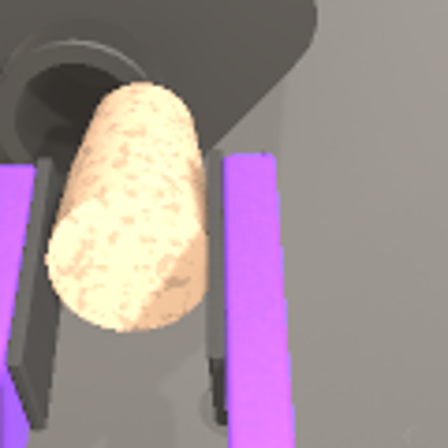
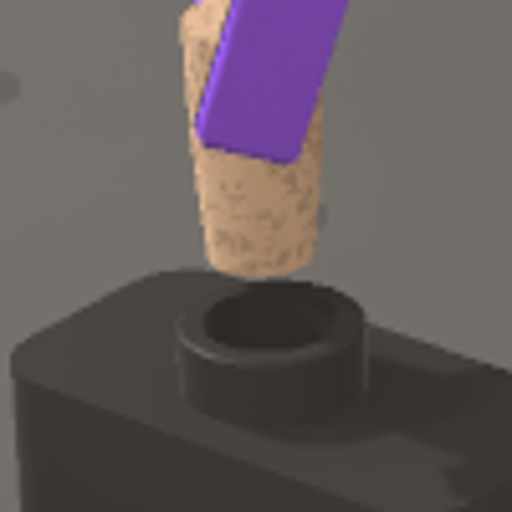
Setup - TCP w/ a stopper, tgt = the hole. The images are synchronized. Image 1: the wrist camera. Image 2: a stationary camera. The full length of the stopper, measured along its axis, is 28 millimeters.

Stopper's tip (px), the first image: [142, 130]
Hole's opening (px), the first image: [77, 121]
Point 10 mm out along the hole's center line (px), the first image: [66, 160]
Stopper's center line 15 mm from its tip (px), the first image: [136, 194]
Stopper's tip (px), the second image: [261, 253]
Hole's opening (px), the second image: [271, 320]
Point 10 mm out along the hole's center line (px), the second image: [268, 236]
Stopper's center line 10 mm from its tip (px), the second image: [258, 169]
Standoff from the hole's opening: 4.1 mm
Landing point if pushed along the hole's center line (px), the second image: [263, 287]
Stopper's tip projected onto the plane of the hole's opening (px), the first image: [144, 115]
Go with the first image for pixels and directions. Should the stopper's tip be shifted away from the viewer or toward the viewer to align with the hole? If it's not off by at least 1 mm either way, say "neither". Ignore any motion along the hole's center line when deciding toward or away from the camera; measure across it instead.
Away
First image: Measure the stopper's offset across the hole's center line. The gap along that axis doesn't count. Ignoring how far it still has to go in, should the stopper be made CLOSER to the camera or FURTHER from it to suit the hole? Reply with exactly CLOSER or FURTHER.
FURTHER
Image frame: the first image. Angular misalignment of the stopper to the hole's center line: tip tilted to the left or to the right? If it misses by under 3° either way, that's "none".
none
